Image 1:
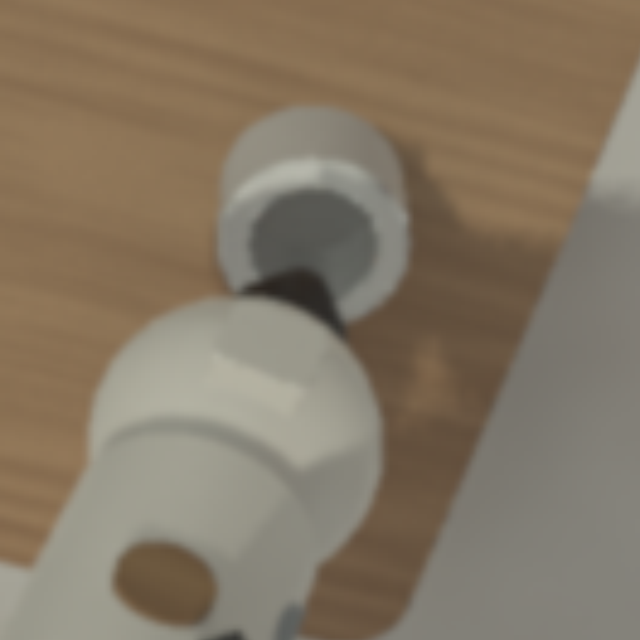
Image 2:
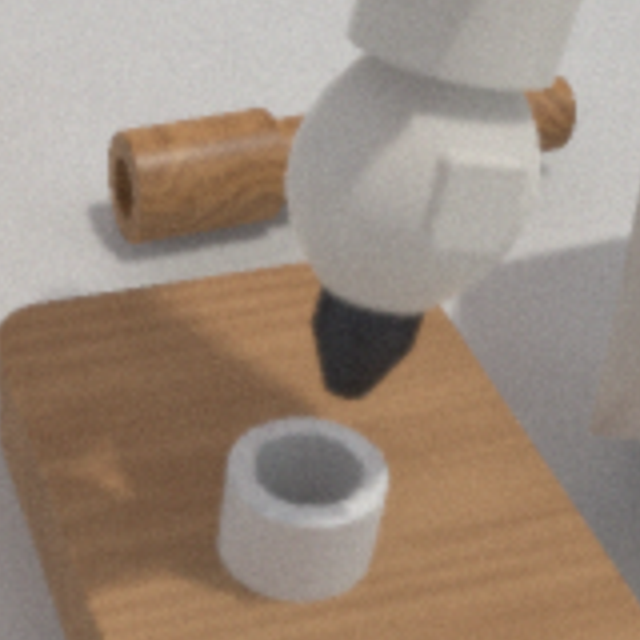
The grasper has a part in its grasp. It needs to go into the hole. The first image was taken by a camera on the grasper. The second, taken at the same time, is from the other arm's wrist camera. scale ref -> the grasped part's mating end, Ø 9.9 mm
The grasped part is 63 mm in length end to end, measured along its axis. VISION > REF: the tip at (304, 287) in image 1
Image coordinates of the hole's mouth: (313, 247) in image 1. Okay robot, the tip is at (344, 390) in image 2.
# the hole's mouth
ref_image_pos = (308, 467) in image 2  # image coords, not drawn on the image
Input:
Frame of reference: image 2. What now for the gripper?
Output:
Swing the part's tail end 6° left and 15° toward the camera, pivoting on its tip. Move the part 2.1 mm left and 0.9 mm away from the camera. Then guide it straight in.
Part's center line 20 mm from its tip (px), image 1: (236, 441)
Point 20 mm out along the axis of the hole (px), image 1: (316, 368)
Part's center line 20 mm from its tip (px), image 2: (410, 180)
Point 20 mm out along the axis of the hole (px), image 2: (337, 301)
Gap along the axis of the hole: 11.0 mm
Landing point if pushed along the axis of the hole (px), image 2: (327, 477)
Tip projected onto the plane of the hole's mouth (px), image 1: (303, 225)
